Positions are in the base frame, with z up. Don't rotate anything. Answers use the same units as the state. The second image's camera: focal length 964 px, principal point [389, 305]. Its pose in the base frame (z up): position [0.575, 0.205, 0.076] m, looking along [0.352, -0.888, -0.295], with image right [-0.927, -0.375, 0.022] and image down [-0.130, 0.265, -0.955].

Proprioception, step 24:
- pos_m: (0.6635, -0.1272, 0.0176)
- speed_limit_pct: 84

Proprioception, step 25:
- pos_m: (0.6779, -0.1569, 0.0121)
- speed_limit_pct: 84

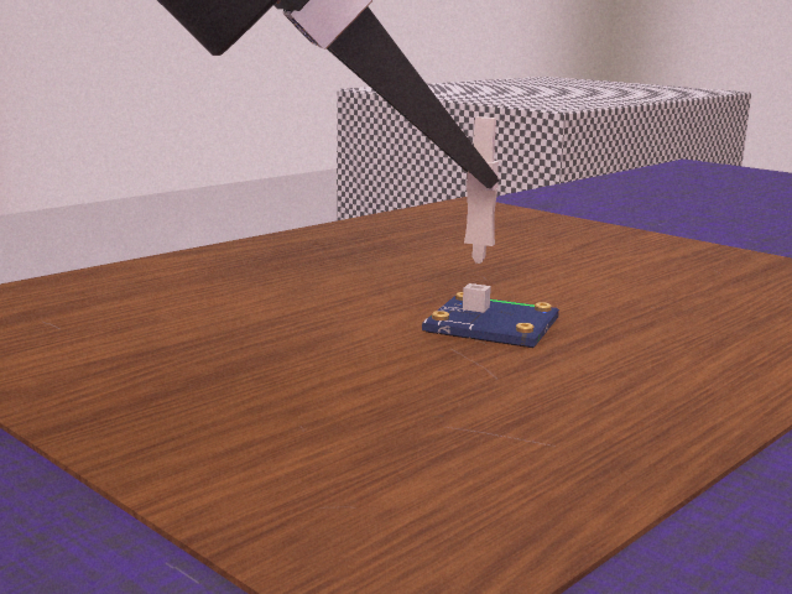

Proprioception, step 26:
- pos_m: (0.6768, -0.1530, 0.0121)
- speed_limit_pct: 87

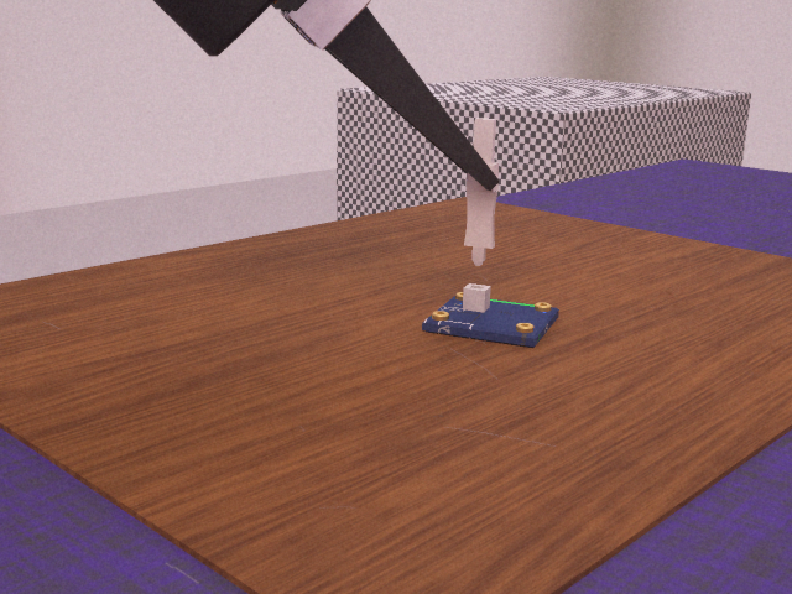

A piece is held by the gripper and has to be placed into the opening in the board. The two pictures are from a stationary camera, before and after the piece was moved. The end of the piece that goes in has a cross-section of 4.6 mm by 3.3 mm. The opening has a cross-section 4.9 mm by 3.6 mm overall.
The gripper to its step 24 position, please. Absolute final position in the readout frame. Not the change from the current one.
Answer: (0.6635, -0.1272, 0.0176)
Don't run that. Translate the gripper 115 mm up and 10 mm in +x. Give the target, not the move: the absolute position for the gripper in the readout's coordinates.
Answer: (0.6868, -0.1530, 0.1271)
